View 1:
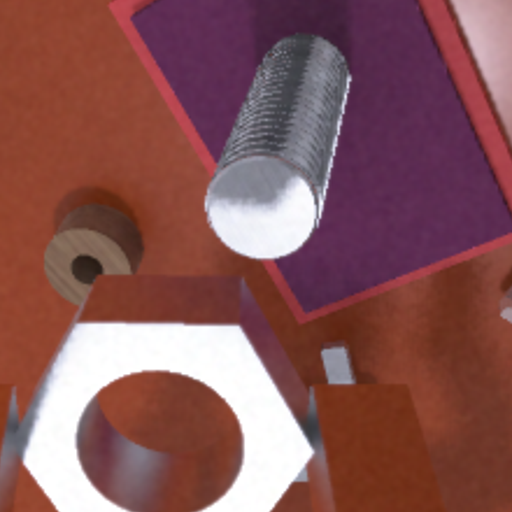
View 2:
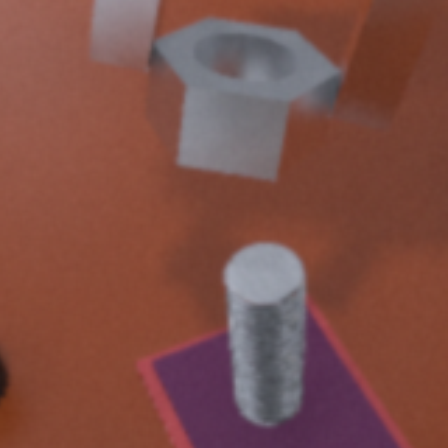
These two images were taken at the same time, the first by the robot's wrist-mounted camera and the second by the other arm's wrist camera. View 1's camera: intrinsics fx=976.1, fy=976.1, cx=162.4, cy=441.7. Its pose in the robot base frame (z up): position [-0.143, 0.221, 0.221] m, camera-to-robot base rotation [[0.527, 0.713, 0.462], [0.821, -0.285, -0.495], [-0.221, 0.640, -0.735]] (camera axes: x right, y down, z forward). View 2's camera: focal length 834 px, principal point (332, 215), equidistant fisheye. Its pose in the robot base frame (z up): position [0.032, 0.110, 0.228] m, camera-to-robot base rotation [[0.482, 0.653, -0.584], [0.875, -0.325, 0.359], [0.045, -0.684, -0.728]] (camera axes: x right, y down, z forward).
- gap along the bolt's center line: 47.2 mm
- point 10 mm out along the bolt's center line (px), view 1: (252, 240)
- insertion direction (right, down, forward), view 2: [-0.05, 0.68, 0.73]
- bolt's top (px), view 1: (261, 211)
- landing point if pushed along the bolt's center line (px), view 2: (242, 278)
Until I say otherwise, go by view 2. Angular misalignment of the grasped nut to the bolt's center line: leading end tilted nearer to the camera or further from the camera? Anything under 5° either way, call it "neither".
nearer
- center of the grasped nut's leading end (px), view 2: (234, 131)
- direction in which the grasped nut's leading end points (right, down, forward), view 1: [0.09, -0.48, 0.87]
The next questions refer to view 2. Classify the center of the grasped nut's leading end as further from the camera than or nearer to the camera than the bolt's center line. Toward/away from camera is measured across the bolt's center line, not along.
nearer
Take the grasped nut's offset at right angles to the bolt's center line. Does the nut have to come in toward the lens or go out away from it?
out
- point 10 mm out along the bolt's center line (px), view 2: (264, 244)
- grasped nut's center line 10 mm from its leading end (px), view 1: (164, 420)
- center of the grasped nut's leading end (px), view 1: (170, 386)
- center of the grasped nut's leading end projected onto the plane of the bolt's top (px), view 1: (229, 222)
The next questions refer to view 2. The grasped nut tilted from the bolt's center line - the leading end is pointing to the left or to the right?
left
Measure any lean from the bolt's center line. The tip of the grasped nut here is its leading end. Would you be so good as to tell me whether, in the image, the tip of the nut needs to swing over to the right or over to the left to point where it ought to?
It needs to swing 9.3° over to the right.
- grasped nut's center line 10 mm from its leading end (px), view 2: (241, 87)
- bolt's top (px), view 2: (265, 271)
